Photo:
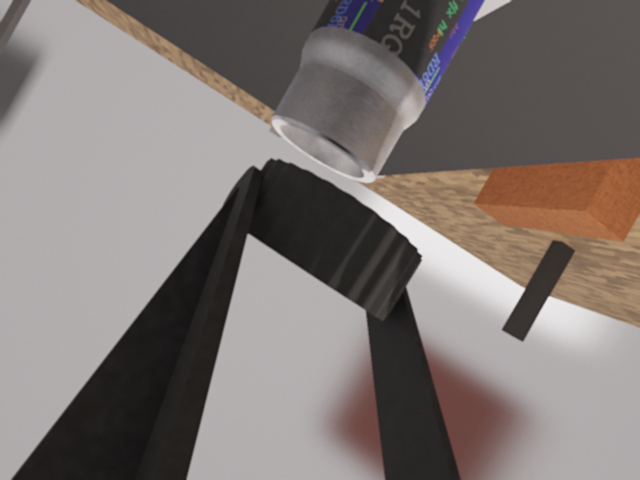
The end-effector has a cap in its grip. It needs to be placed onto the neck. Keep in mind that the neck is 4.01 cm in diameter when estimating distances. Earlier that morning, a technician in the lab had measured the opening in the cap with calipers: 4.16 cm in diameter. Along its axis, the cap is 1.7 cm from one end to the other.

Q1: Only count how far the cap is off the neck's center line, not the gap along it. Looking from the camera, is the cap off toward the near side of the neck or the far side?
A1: Near side
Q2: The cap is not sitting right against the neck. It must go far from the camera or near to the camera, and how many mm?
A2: Far from the camera, by 31.0 mm.
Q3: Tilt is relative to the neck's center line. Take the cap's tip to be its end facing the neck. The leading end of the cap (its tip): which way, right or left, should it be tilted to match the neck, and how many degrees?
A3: Left, 3.7°
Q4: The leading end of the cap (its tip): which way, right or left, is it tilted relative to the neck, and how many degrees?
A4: Right, 3.7°
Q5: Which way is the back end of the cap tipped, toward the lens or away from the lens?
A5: Toward the lens
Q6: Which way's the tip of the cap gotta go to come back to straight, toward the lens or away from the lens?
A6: Toward
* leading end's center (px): (342, 213)
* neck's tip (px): (321, 153)
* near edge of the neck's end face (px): (325, 139)
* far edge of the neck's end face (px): (319, 163)
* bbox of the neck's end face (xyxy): [272, 119, 371, 182]
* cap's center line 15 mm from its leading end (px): (310, 262)
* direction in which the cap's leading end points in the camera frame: [0.55, -0.83, 0.08]
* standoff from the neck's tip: 16.9 mm
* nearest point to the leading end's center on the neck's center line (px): (297, 196)
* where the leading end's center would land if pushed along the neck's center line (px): (375, 155)
